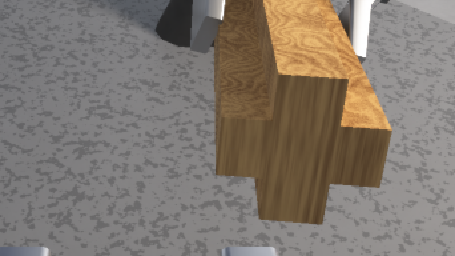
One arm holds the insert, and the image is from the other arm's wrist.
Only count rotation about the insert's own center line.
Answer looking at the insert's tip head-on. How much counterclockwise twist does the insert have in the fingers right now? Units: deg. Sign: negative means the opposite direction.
12
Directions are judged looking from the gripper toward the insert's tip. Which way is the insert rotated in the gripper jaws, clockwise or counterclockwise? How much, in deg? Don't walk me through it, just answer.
clockwise, 12°
